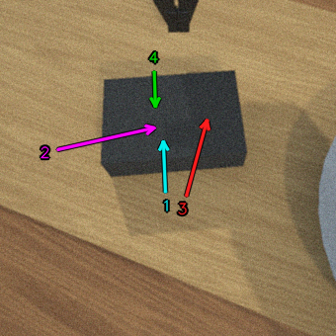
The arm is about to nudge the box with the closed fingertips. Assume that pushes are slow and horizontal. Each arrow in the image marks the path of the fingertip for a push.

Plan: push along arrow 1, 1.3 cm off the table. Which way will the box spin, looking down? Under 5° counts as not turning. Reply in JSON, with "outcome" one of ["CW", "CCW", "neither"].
{"outcome": "CW"}
